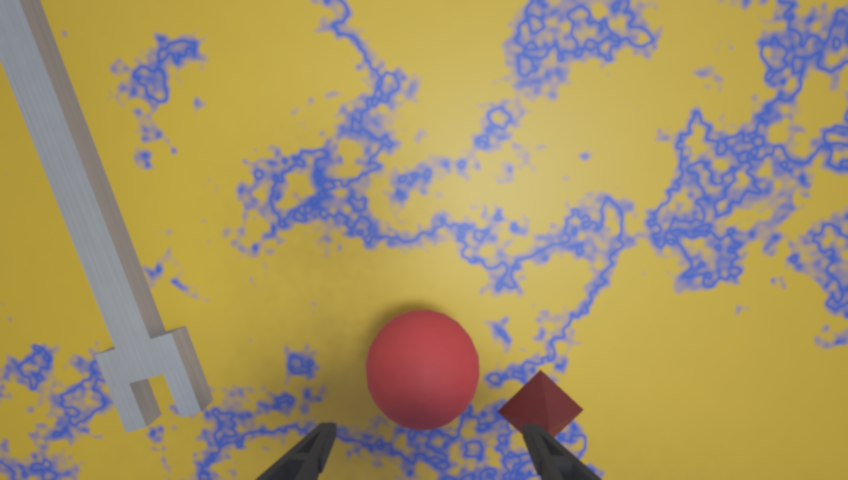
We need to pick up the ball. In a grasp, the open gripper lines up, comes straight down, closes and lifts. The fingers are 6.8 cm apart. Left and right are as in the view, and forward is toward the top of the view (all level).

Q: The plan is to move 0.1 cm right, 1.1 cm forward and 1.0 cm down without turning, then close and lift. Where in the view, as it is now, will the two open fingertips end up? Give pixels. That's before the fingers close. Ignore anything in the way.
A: [346, 385] and [520, 386]

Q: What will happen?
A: It slips out of the fingers as they lift.

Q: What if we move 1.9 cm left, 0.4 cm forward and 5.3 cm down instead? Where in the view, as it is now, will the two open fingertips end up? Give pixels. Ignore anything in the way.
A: [324, 357] and [458, 358]
